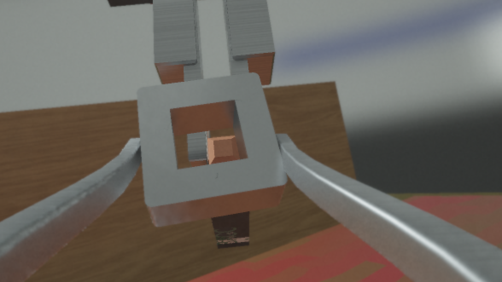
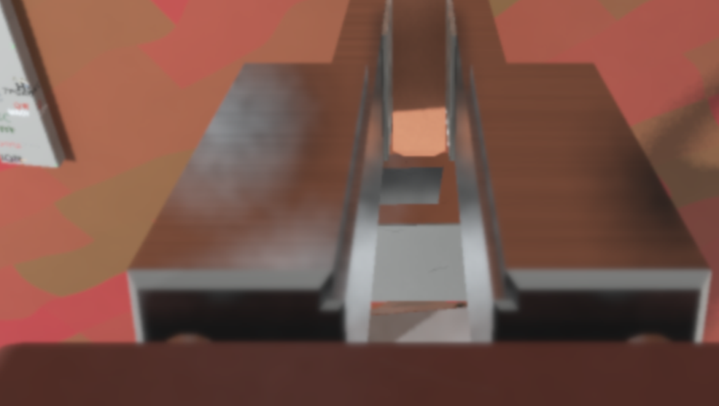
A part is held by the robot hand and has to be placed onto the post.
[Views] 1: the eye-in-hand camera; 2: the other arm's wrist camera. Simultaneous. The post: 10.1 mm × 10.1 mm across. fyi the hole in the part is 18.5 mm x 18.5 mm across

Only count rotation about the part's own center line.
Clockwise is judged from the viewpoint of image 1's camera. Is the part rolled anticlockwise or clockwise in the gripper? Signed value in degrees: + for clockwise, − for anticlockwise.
-8

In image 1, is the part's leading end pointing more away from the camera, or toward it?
Away
